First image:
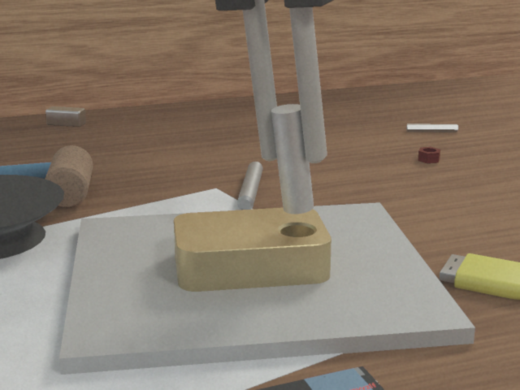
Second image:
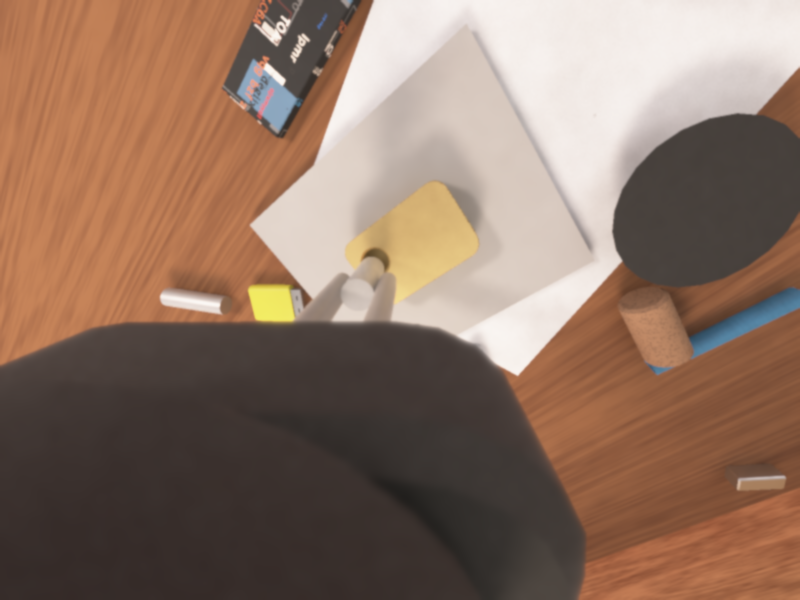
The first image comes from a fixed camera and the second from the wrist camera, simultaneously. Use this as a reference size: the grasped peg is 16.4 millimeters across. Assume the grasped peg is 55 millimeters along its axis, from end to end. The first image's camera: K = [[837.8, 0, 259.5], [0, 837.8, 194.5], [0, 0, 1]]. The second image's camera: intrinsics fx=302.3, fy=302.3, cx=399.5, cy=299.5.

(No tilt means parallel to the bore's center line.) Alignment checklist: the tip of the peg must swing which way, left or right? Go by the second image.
right

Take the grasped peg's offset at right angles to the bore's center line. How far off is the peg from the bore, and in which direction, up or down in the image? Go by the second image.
1.3 mm down

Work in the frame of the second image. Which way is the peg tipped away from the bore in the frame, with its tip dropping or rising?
dropping
